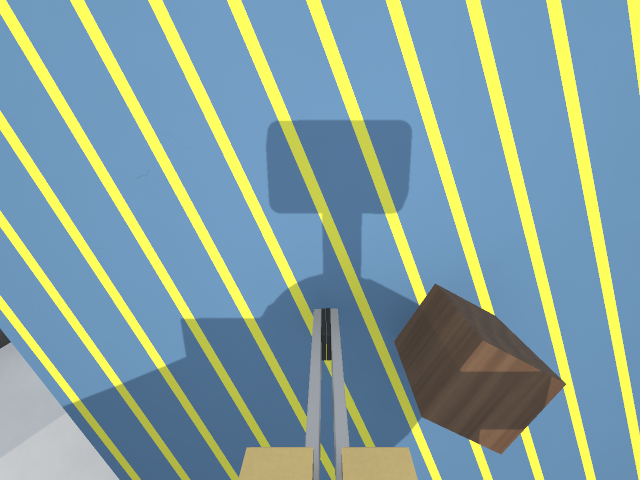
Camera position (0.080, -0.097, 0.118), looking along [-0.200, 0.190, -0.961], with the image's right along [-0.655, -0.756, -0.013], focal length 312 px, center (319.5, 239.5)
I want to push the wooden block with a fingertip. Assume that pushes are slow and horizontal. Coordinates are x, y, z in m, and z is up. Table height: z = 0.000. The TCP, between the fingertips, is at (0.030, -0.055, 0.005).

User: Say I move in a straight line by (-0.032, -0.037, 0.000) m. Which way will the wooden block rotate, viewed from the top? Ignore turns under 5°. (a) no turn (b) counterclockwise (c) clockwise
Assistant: c
